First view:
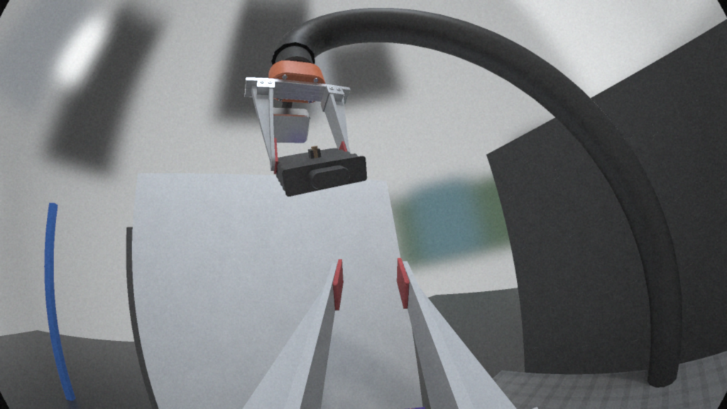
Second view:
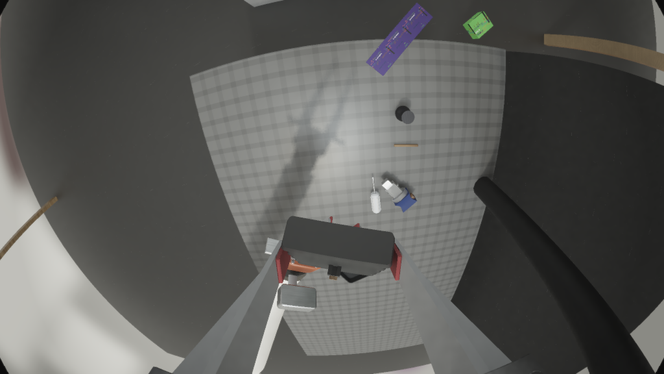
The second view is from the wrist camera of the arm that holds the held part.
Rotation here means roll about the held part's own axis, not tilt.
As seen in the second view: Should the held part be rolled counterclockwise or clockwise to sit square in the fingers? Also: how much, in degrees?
counterclockwise, 11 deg
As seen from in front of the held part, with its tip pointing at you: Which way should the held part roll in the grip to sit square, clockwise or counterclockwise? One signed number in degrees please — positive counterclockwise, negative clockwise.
-11
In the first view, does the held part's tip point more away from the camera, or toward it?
toward
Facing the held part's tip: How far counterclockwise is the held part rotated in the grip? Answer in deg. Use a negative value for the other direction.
+11
